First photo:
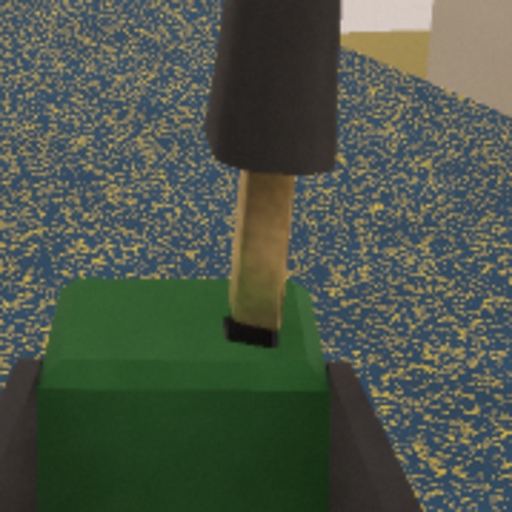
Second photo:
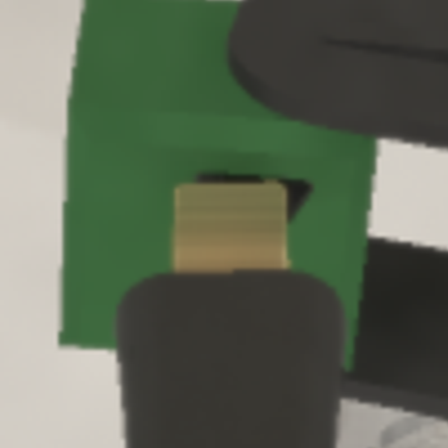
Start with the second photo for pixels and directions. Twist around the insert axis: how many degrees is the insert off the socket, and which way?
5.2°, counterclockwise
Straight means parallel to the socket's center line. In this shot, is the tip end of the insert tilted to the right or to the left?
It's tilted to the left.
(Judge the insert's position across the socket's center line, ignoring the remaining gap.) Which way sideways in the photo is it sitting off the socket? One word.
left
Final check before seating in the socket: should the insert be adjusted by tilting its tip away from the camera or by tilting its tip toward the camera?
It should be adjusted by tilting its tip 4.1° toward the camera.
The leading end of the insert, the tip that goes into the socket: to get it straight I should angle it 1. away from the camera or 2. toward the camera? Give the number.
2
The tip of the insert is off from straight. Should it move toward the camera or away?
toward
